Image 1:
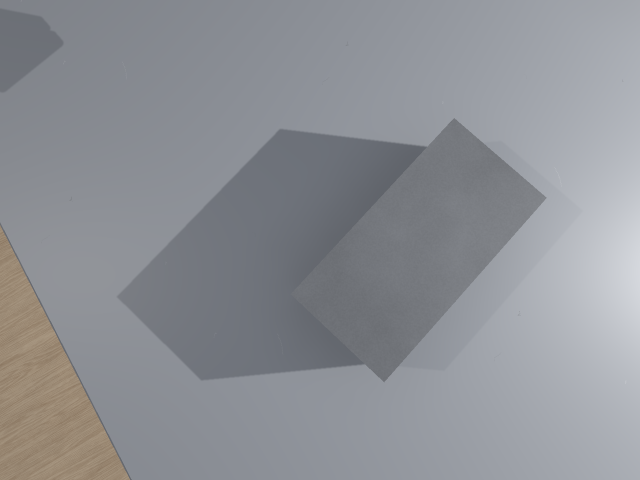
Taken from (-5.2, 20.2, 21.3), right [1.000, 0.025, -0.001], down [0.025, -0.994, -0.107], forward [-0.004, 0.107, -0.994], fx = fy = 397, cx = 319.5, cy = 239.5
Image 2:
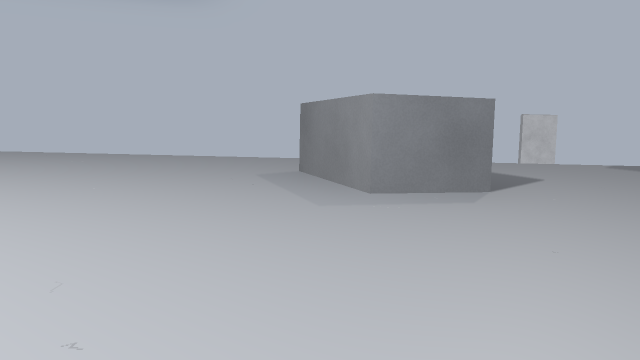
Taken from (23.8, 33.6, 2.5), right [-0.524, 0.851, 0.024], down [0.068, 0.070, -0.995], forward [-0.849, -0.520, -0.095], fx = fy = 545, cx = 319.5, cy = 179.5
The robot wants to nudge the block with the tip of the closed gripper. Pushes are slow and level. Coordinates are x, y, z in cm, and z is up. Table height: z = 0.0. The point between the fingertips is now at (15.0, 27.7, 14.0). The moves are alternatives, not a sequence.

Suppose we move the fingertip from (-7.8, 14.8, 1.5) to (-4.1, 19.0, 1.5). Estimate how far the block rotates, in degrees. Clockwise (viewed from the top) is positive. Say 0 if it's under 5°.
0

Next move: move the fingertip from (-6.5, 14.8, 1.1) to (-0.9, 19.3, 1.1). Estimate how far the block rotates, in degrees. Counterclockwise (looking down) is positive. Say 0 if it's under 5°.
11

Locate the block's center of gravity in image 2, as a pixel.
(380, 140)

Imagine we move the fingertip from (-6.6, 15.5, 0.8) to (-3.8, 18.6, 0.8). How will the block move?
It slides along with almost no turn.

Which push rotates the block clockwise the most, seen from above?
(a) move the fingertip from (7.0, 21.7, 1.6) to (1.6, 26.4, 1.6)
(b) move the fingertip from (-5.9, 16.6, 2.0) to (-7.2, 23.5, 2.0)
(b)
